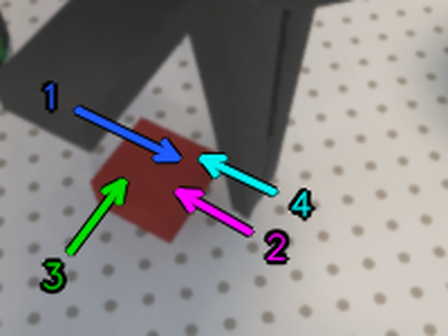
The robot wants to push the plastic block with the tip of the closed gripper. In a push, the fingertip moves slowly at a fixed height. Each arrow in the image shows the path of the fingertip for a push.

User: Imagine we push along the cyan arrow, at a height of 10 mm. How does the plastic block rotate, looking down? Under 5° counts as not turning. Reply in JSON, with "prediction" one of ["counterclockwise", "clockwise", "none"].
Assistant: {"prediction": "counterclockwise"}

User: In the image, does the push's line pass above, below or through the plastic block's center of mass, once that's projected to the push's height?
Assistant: Above it

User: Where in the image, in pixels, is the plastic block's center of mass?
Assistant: (155, 179)

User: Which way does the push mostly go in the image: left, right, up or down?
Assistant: left
